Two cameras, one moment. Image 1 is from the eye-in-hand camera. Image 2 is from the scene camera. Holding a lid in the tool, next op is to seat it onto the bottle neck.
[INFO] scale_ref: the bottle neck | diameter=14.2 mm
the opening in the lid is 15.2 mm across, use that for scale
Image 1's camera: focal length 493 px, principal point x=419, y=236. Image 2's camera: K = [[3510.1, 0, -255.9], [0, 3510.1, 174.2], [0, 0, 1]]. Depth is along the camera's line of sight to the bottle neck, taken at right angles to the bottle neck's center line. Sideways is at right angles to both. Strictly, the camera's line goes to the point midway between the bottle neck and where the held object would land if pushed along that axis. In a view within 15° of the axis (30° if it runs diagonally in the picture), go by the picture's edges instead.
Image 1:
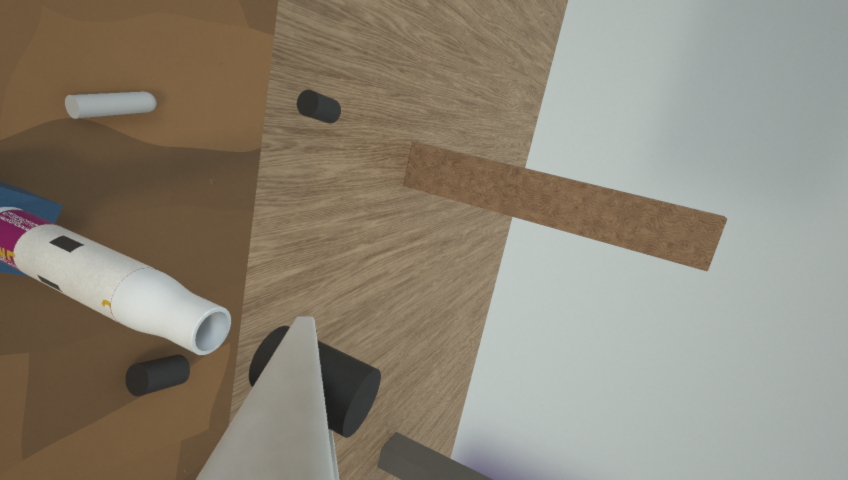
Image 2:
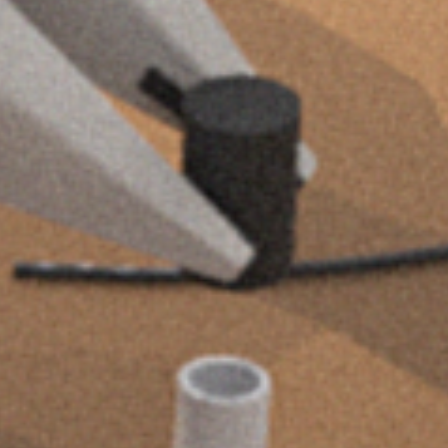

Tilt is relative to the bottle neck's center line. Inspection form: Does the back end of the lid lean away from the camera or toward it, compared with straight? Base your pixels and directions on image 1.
The back end leans 4° away from the camera.
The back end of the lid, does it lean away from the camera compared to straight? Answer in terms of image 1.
Yes
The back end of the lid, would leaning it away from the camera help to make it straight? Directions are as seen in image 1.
No
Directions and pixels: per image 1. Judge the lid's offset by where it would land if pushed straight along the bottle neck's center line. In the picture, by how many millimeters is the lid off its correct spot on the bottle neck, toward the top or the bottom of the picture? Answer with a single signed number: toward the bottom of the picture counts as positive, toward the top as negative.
-0.8 mm
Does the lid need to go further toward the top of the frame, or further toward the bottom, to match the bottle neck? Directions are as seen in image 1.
Further toward the bottom
